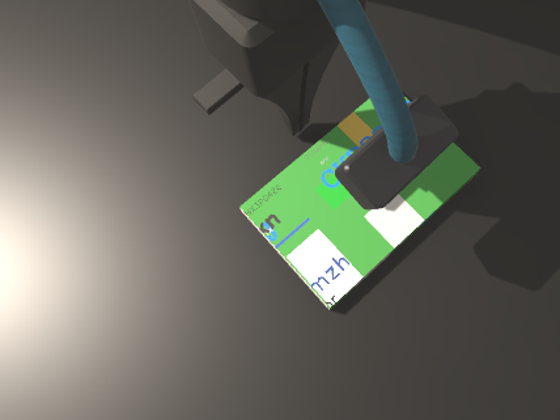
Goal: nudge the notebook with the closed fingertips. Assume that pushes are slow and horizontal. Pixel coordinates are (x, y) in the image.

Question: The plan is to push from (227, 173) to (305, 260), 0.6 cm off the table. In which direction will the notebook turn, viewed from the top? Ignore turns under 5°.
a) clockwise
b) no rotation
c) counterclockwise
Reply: c
